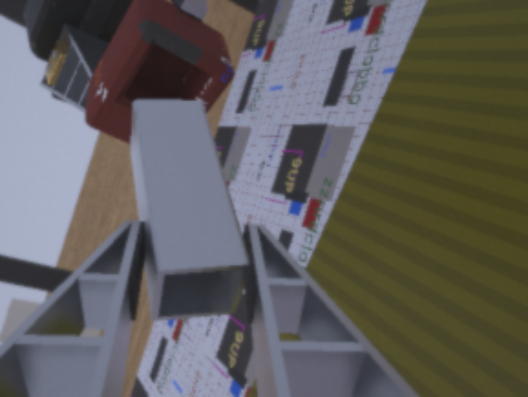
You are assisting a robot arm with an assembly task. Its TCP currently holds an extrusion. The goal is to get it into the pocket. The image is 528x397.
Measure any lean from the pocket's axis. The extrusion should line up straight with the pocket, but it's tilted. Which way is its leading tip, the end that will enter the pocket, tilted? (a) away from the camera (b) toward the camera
b
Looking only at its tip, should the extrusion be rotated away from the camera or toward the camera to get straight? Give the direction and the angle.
Away from the camera, 3°
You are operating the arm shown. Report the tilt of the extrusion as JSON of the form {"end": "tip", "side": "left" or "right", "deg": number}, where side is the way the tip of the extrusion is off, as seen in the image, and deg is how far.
{"end": "tip", "side": "left", "deg": 4}
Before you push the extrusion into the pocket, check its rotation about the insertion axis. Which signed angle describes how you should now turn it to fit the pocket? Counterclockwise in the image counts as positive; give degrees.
-26°
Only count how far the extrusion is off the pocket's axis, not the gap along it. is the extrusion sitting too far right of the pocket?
no
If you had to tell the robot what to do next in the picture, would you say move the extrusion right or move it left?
I'd say move it right.
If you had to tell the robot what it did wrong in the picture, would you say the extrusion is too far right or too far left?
I'd say it's too far left.
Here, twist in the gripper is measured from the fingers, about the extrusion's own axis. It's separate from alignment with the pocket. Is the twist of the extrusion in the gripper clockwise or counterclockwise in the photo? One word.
clockwise
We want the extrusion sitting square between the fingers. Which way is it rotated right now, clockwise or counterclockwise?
Right now it's rotated clockwise, by 7°.
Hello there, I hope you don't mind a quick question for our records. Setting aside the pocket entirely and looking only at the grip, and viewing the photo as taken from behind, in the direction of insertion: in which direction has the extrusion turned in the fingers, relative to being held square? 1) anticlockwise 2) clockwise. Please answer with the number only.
2
